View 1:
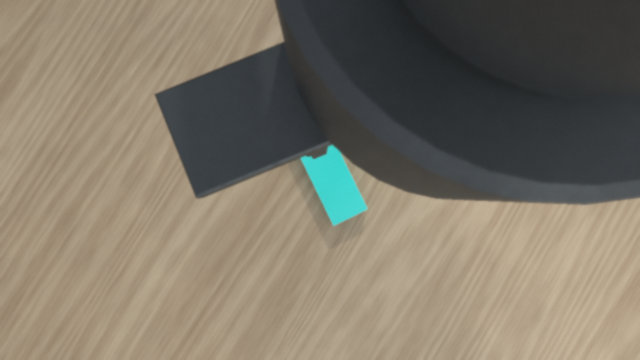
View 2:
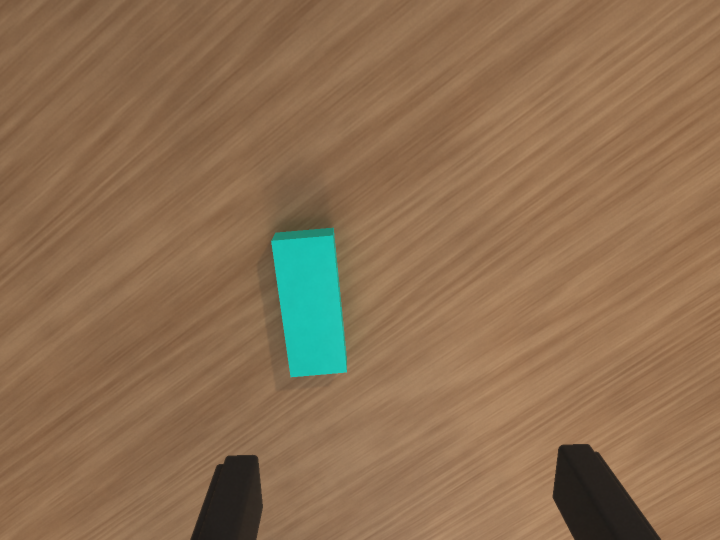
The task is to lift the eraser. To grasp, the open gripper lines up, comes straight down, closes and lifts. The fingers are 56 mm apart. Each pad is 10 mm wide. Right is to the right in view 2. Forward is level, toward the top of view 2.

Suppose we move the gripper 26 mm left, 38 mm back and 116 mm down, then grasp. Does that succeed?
Yes.

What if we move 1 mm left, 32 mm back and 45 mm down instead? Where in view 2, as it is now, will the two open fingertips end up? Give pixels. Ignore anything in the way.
[288, 461] and [479, 454]

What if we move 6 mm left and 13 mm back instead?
[232, 534] and [515, 524]

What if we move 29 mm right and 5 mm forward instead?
[416, 455] and [710, 445]
